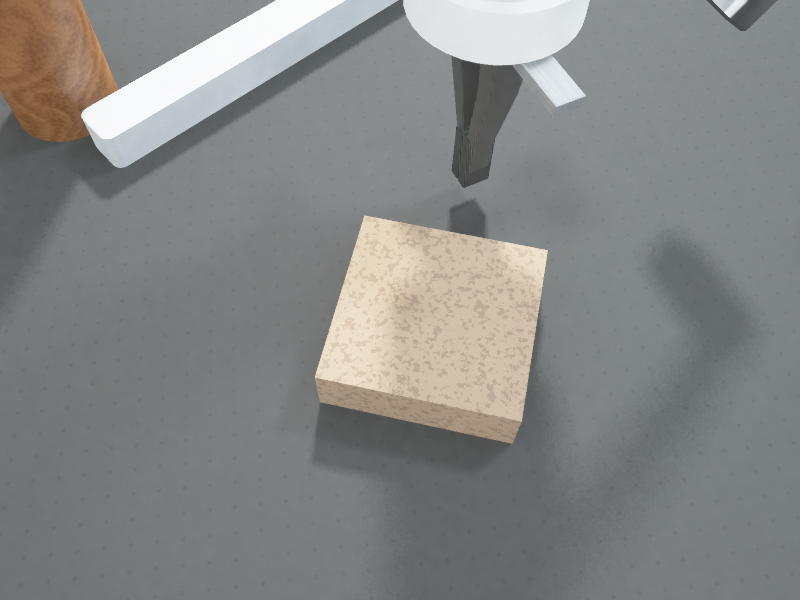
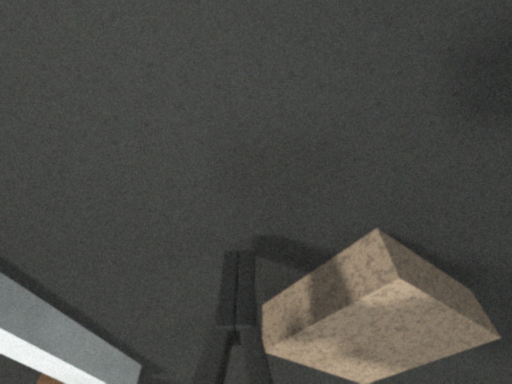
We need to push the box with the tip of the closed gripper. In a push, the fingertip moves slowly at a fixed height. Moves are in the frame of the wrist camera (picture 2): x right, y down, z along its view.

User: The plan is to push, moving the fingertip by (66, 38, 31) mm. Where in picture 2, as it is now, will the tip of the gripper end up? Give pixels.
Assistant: (367, 318)

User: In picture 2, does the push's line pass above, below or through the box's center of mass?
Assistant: Through it

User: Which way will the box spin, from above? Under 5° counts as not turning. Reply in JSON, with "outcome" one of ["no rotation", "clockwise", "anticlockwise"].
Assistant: {"outcome": "no rotation"}

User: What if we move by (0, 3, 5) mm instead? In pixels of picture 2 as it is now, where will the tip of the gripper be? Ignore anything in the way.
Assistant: (241, 264)

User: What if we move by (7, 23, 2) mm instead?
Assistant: (256, 312)
